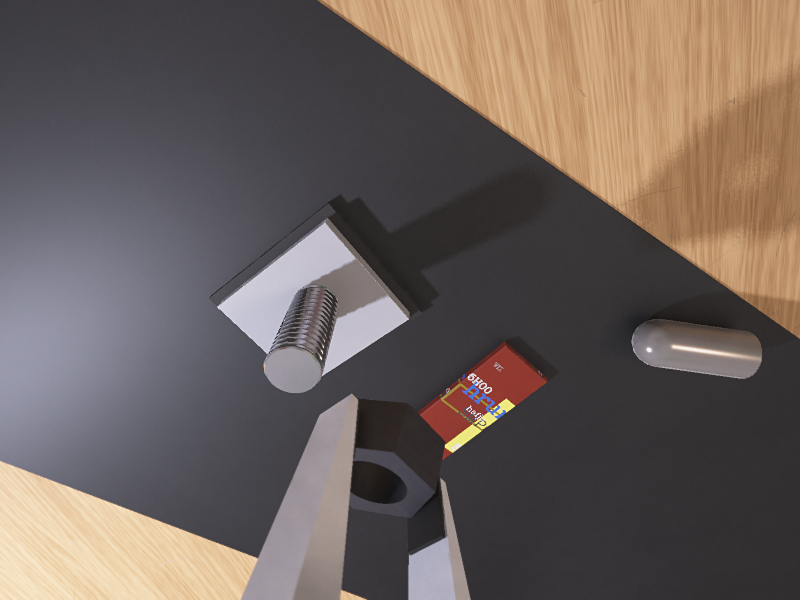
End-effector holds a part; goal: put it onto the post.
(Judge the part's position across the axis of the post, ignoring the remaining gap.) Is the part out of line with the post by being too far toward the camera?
No
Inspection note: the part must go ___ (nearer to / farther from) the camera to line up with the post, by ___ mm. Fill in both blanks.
Nearer to, 4.9 mm
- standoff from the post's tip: 16.3 mm
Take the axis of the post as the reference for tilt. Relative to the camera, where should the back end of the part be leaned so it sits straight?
Toward the camera
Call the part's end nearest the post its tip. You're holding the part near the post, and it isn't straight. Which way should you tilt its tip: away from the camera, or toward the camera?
away
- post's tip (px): (292, 371)
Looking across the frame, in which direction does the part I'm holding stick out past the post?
To the right.
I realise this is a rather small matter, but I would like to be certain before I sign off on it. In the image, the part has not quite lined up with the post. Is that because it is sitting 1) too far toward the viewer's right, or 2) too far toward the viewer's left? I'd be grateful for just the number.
1
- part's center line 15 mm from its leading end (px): (373, 476)
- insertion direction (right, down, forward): [0.01, -0.47, 0.88]
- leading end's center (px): (387, 434)
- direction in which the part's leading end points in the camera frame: [0.24, -0.60, 0.76]
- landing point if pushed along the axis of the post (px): (389, 400)
